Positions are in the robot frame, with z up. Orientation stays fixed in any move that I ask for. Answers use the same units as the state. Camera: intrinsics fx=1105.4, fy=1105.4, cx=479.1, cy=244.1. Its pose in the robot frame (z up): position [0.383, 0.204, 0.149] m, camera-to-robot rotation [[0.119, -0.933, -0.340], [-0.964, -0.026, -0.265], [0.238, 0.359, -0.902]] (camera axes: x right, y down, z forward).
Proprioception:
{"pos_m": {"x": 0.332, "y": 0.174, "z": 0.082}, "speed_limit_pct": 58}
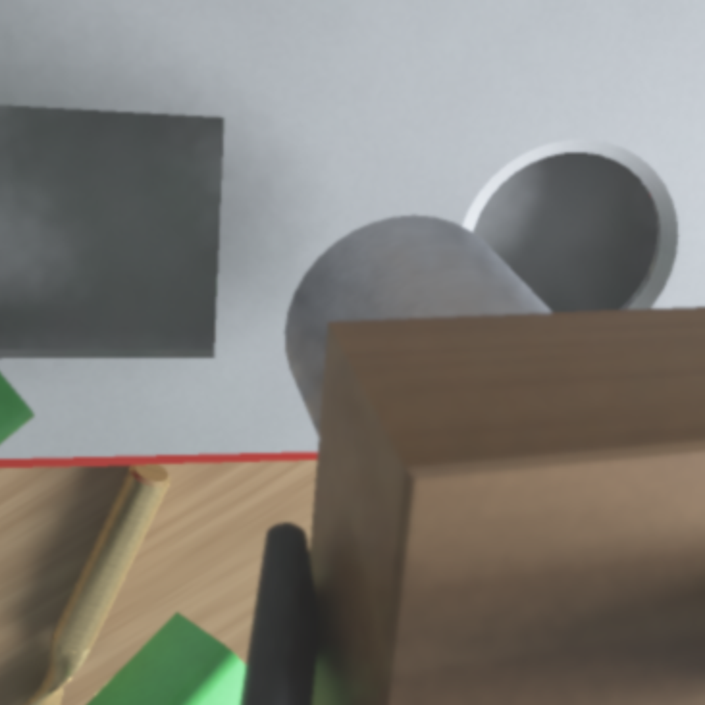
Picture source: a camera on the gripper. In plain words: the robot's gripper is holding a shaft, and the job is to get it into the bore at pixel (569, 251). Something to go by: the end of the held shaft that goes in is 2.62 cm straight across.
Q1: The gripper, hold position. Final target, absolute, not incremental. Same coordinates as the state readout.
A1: {"x": 0.332, "y": 0.174, "z": 0.082}
